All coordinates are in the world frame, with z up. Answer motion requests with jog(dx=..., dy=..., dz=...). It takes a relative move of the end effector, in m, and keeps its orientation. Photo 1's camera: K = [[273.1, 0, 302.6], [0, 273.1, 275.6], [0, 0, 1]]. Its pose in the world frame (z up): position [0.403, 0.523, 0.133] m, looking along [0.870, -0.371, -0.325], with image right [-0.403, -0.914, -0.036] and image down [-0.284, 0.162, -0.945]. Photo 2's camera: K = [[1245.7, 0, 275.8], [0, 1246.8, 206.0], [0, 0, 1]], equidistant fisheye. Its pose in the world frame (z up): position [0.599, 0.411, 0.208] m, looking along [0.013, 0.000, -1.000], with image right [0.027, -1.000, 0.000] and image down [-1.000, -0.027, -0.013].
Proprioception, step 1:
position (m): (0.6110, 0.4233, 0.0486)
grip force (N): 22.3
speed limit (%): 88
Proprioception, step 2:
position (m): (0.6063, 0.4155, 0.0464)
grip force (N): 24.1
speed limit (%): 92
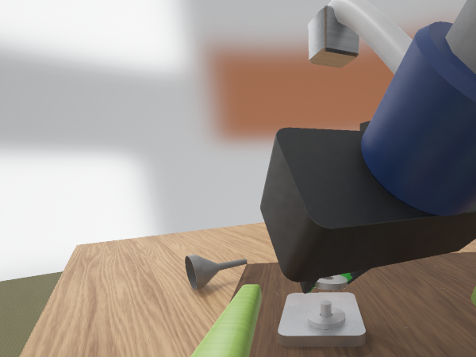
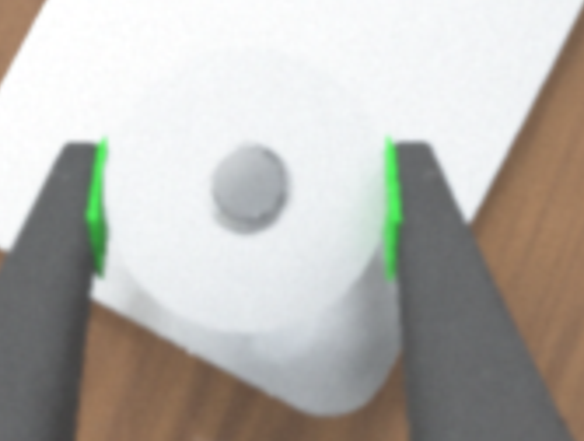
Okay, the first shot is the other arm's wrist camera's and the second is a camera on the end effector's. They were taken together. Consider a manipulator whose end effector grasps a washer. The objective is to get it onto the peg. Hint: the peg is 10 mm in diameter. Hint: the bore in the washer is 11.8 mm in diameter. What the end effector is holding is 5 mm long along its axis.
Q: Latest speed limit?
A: 92%

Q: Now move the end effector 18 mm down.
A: jog(dx=0.0000, dy=0.0000, dz=-0.0180)

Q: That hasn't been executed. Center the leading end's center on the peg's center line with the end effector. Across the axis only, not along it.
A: jog(dx=0.0016, dy=0.0000, dz=0.0000)
